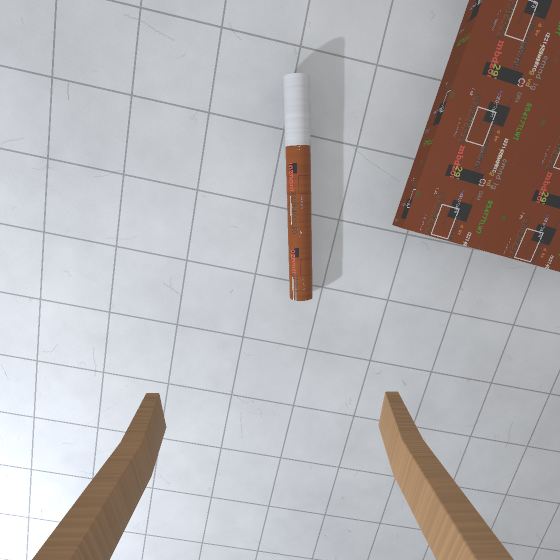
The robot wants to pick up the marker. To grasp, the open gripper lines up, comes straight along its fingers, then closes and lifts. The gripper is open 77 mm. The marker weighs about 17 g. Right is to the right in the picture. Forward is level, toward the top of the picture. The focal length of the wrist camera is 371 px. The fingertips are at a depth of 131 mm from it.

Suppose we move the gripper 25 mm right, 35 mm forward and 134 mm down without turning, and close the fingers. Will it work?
Yes

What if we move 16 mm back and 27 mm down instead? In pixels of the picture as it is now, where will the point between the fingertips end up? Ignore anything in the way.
(273, 406)

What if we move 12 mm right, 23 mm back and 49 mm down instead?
(298, 393)
